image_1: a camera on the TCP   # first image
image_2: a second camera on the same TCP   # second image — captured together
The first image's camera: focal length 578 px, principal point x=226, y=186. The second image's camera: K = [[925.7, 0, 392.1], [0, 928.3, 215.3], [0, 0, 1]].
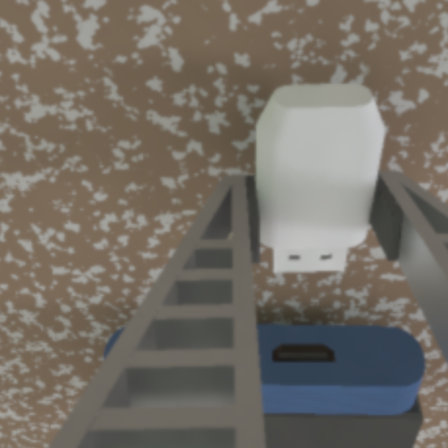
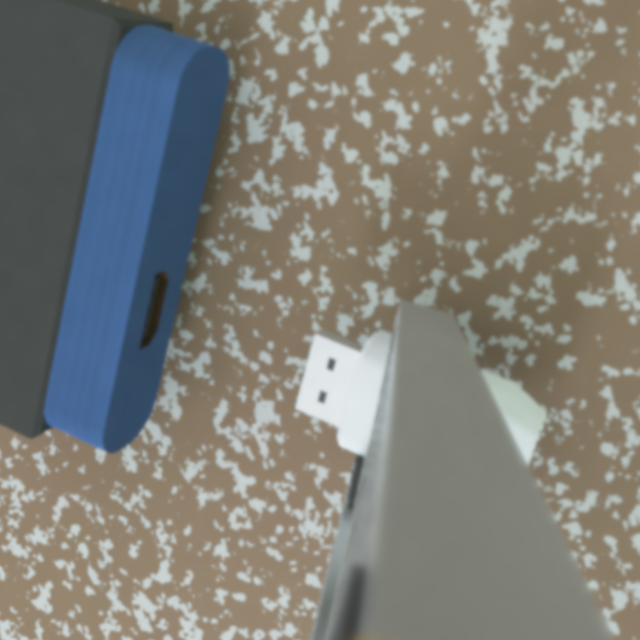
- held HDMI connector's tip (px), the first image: x=307, y=263
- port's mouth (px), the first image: x=303, y=352
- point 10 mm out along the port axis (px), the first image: x=305, y=327
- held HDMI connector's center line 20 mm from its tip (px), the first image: x=314, y=188
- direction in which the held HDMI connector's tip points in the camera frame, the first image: [0.03, 0.76, 0.64]
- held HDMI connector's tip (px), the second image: x=309, y=366
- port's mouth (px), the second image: x=155, y=309
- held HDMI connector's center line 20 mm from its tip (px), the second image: x=418, y=412
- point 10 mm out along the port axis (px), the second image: x=204, y=329
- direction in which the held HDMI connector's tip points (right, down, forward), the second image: [-0.91, -0.33, 0.24]
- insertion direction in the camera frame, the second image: [-0.91, -0.32, 0.26]
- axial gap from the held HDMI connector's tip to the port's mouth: 29.7 mm
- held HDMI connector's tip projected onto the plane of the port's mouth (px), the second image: x=160, y=304
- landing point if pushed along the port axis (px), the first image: x=300, y=347

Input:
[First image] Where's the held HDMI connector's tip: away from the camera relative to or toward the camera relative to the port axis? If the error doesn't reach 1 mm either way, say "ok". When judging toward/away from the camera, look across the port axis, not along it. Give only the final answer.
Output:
away

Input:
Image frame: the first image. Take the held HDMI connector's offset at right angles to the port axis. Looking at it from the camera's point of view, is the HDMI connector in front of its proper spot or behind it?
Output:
behind

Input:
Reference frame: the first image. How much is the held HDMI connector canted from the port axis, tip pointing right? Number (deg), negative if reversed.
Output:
0

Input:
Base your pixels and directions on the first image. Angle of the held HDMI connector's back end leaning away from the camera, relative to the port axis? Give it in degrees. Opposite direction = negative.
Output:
1

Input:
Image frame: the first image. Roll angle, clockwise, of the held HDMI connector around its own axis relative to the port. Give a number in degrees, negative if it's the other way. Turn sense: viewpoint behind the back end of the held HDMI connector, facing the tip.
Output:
-3

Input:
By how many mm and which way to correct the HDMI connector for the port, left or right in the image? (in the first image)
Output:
0.7 mm right
